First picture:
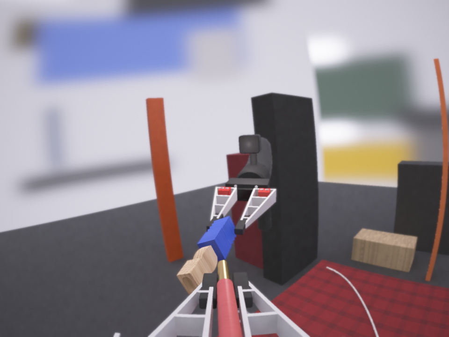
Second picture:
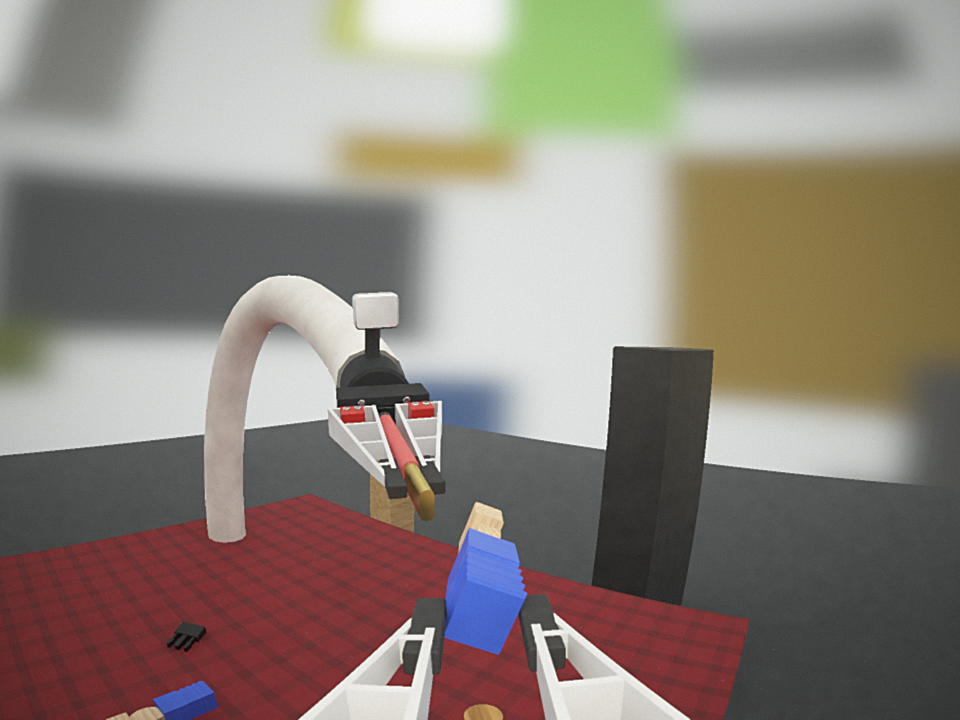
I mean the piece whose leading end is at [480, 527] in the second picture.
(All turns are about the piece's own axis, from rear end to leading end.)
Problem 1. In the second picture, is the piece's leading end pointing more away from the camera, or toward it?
away

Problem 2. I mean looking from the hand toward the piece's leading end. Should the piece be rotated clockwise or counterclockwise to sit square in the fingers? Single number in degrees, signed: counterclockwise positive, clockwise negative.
23
